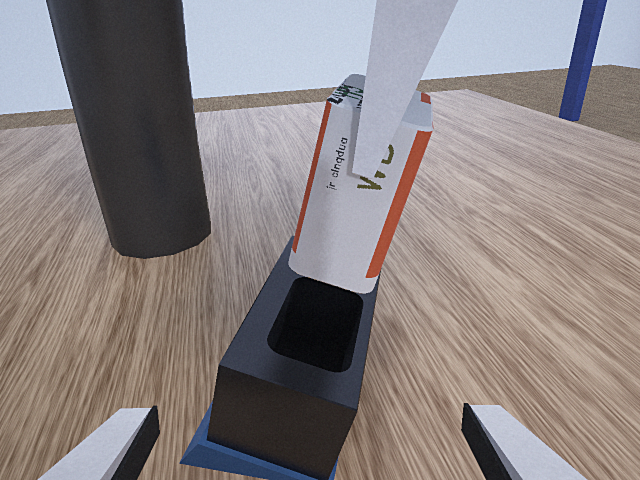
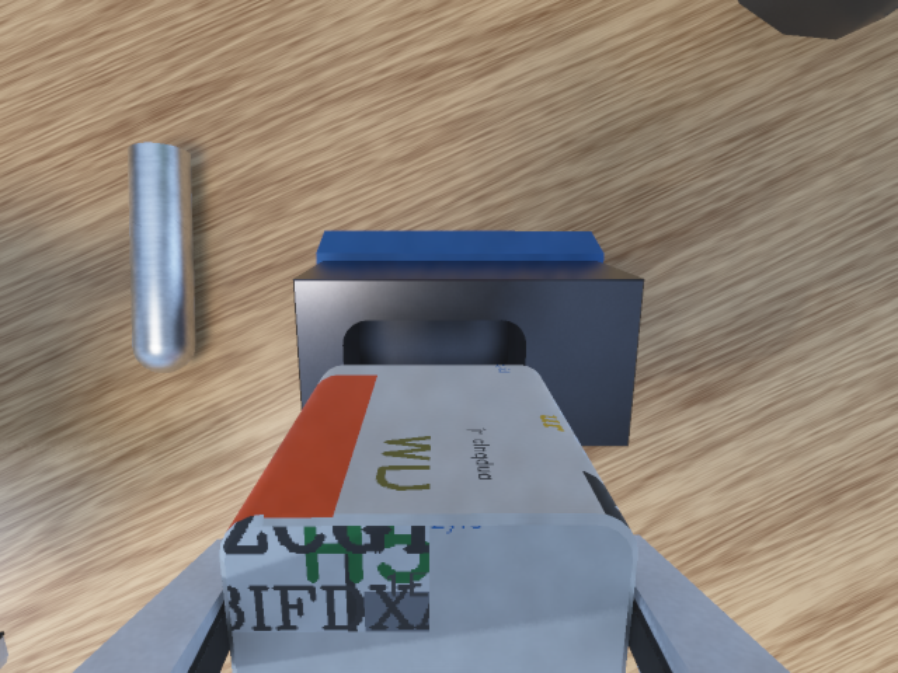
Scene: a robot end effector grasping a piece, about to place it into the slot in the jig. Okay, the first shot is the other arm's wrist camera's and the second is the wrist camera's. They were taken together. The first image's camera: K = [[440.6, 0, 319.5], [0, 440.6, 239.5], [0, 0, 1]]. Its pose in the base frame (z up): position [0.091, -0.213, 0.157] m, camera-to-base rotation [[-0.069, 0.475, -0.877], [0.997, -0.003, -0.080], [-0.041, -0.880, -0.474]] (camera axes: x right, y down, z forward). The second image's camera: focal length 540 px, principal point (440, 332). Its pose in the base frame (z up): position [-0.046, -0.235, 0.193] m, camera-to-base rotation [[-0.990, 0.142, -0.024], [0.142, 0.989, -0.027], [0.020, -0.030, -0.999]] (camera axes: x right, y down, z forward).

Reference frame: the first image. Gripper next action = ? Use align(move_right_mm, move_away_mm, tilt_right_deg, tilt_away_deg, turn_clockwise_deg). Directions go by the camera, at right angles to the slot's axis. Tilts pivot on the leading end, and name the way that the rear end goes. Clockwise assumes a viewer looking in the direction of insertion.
align(0.4, 0.9, 0, 0, 0)

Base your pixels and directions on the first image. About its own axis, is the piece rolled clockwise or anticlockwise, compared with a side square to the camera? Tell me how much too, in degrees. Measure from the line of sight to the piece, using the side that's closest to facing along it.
1 deg clockwise
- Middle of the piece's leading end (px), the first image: (339, 248)
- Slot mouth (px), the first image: (319, 319)
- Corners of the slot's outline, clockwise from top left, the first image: (297, 273), (365, 295), (348, 377), (261, 348)
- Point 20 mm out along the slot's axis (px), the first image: (331, 279)
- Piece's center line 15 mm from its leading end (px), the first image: (351, 212)
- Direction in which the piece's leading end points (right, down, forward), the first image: [-0.23, 0.83, 0.52]
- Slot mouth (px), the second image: (434, 377)
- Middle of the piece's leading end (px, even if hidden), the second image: (431, 428)
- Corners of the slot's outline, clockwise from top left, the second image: (341, 320), (527, 319), (522, 431), (346, 432)
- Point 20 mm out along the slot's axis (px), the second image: (435, 405)
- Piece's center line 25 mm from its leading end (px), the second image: (431, 492)
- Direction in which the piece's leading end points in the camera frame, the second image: [-0.01, -0.24, 0.97]
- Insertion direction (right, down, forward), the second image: [-0.02, -0.24, 0.97]
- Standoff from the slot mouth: 34.2 mm
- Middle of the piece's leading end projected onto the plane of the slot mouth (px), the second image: (431, 375)
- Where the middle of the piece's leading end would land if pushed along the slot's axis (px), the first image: (318, 320)
